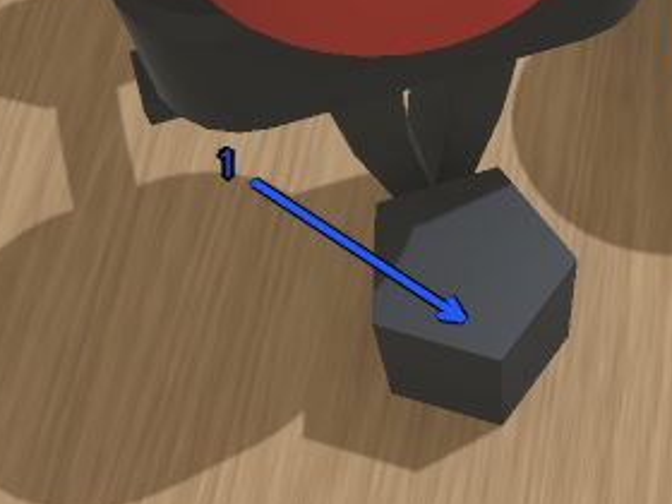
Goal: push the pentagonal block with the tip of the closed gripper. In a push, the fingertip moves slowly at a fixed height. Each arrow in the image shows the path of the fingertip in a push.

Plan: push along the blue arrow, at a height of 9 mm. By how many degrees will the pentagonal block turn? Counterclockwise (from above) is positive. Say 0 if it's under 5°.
0
